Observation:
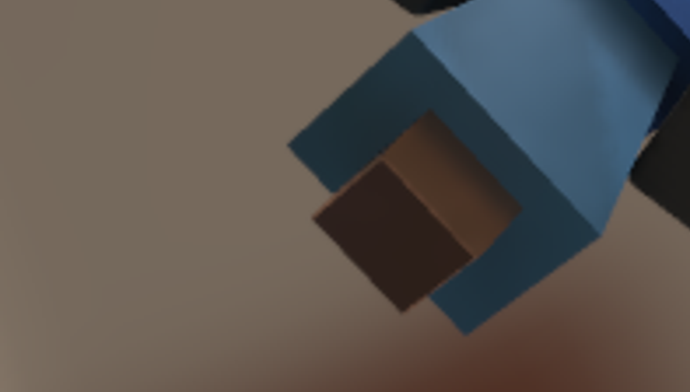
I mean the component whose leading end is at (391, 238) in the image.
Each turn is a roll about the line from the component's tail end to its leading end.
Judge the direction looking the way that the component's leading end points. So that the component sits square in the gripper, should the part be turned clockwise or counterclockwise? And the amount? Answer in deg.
Clockwise, 15 degrees
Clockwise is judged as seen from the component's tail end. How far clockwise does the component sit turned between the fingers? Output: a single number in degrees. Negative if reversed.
-15
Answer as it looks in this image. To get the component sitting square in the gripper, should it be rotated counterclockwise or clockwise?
Counterclockwise
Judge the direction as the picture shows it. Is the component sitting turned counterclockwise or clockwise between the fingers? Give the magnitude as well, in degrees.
Clockwise, 15 degrees
